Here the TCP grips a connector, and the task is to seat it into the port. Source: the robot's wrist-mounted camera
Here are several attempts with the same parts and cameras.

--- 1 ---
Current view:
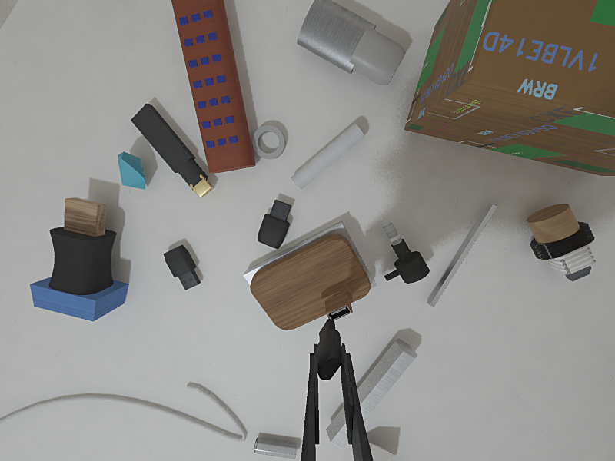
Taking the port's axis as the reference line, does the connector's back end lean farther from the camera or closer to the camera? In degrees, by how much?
0°
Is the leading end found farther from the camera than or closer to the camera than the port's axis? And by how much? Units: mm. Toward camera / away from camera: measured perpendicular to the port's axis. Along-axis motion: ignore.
Farther, 4.3 mm

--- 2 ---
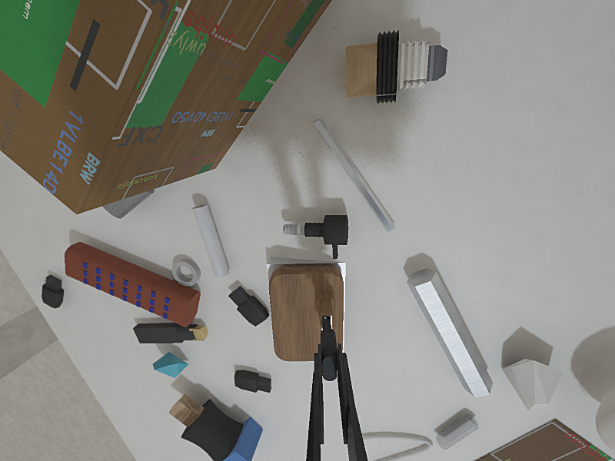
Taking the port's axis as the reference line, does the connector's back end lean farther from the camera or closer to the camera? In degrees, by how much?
0°
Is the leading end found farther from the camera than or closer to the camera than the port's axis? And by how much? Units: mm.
0.0 mm

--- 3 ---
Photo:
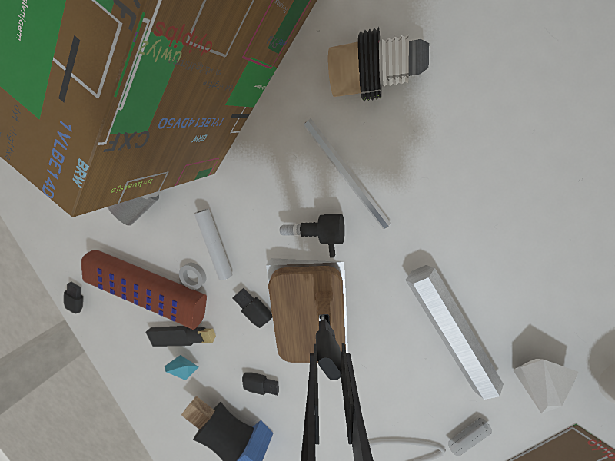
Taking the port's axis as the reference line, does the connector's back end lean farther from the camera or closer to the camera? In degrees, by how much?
Farther, 1°
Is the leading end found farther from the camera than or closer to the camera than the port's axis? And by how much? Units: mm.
Farther, 0.7 mm

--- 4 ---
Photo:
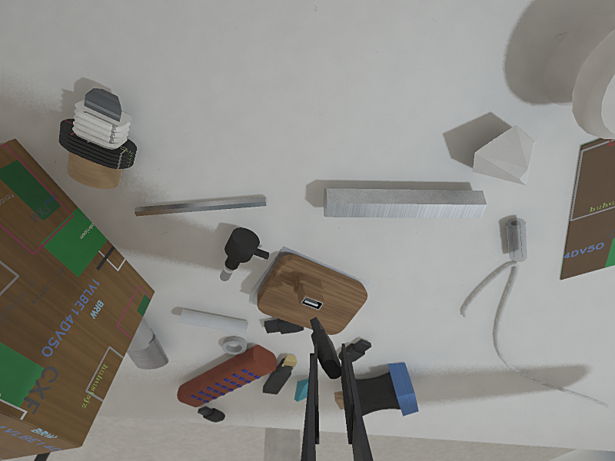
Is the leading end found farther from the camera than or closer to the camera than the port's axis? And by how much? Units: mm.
Farther, 3.3 mm

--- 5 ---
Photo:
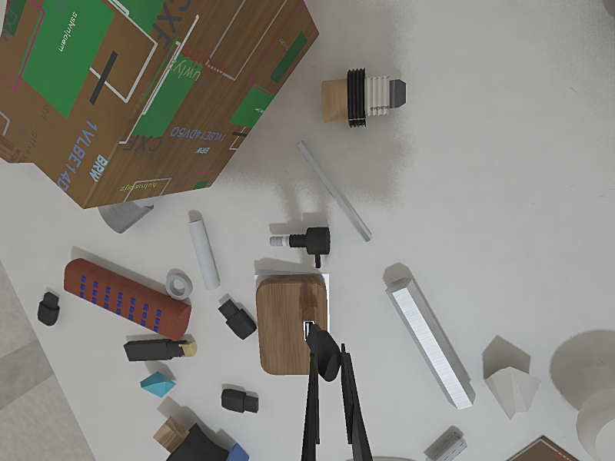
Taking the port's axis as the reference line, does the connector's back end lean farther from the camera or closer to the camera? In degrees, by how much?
Farther, 1°
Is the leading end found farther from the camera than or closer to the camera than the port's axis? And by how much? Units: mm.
Closer, 4.7 mm
